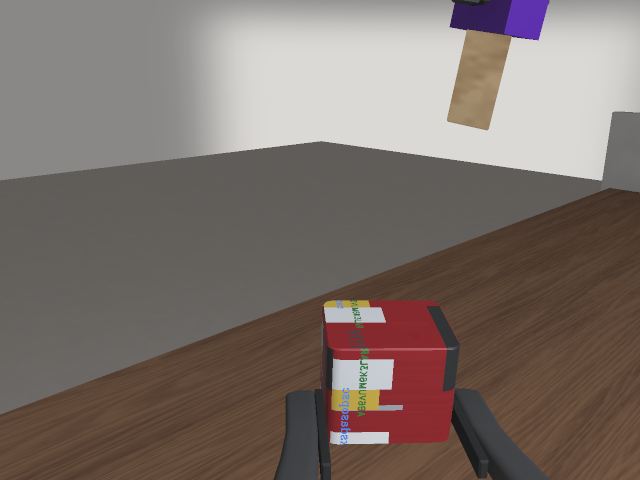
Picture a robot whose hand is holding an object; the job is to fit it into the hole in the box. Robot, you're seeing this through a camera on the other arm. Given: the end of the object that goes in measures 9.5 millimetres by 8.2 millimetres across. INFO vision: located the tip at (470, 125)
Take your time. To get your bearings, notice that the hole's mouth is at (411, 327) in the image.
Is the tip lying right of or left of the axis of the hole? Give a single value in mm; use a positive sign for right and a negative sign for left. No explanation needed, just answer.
8.8

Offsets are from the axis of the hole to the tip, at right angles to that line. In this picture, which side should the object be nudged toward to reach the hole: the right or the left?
It should be nudged toward the left.

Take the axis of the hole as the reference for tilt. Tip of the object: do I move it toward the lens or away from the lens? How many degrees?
Away from the lens, 2°

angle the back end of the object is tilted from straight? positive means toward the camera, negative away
-2°

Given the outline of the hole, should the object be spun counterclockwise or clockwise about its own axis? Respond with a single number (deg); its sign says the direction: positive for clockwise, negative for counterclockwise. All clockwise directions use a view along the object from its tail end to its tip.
26

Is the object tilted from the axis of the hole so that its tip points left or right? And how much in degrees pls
Left, 7°

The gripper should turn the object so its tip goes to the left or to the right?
So the tip goes to the right.
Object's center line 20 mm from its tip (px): (493, 29)
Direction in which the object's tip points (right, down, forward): [-0.15, 0.93, 0.33]
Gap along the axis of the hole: 50.8 mm
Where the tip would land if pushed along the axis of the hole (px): (447, 330)
